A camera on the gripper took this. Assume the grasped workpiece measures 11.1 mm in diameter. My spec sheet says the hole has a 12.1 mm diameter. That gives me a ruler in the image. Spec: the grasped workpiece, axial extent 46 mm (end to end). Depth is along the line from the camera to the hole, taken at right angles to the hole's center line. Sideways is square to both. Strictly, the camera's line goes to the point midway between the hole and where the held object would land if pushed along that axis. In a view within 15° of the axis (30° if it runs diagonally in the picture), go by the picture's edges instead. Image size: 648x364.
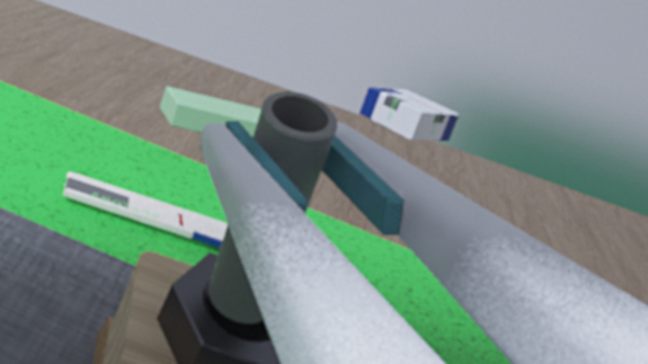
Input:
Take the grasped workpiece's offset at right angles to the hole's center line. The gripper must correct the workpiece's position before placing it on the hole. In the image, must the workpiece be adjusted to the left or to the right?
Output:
To the right
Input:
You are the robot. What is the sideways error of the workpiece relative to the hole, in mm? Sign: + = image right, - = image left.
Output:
-1.1 mm
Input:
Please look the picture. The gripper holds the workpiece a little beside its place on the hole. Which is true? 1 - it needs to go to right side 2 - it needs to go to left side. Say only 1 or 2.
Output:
1
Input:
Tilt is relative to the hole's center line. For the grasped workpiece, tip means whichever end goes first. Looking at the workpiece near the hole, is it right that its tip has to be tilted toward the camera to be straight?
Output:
Yes
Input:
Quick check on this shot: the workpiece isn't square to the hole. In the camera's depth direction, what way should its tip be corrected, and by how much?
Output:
Toward the camera, 4°
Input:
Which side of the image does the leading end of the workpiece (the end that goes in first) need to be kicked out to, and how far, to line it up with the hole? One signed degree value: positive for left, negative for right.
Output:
5°
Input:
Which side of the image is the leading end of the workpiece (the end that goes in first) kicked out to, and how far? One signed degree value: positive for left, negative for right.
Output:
-5°
